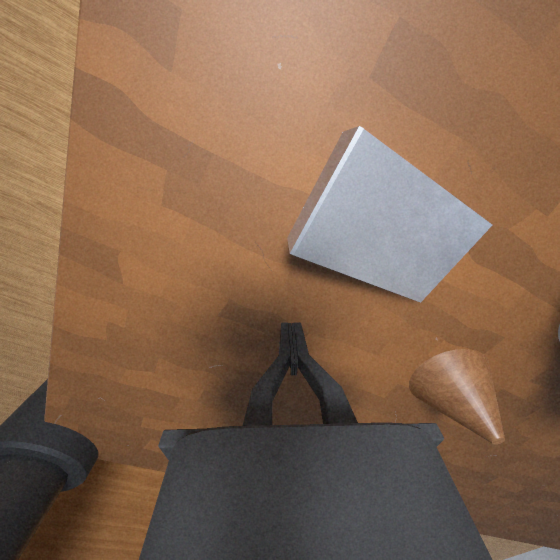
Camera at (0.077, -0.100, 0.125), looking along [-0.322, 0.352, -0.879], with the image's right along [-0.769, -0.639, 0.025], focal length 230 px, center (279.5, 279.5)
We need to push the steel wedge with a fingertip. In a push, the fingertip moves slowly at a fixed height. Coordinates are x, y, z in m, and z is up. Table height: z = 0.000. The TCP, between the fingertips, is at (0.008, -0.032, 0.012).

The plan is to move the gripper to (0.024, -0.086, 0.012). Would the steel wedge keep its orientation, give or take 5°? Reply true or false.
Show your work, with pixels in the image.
The push goes from (290, 328) to (336, 251).
In the image, it goes mostly up.
The center of mass is at (374, 224). Projected to the push's height, it's at (378, 227).
The push's line passes left of the center of mass.
Pushing up, left of the center of mass, turns it clockwise.
Answer: false

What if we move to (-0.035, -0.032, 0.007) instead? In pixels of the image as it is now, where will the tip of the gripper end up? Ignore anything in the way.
(336, 353)

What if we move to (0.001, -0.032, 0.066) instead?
(311, 417)

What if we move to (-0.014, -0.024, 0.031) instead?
(312, 375)
